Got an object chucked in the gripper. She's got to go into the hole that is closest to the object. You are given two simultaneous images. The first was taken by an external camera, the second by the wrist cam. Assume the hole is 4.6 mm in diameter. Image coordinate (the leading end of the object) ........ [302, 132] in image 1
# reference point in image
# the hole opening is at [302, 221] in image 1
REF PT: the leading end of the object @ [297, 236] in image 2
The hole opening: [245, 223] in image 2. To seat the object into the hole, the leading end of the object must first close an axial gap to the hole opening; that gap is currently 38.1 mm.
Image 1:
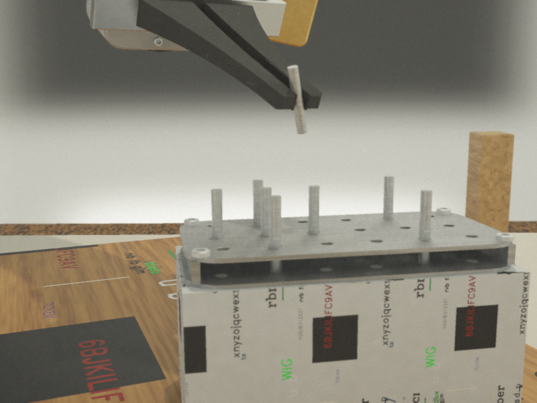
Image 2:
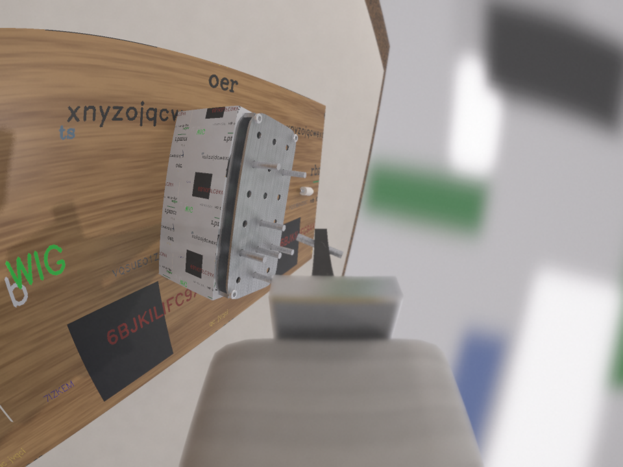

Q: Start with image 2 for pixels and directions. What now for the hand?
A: Swing the object's back end 9° toward the top of the picture and 15° toward the viewer, pivoting on its tip. Then push it straight in.
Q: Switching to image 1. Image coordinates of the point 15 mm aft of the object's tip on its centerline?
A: [297, 97]
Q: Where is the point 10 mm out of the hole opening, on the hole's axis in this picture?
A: [302, 198]
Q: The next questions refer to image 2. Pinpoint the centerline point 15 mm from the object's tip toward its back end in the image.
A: [321, 246]
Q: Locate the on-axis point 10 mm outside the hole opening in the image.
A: [257, 226]
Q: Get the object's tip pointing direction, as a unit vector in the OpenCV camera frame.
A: [-0.92, -0.38, 0.12]
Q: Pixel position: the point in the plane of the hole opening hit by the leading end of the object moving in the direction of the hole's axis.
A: [245, 224]
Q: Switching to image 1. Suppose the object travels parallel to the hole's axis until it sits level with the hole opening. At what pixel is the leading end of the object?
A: [301, 222]
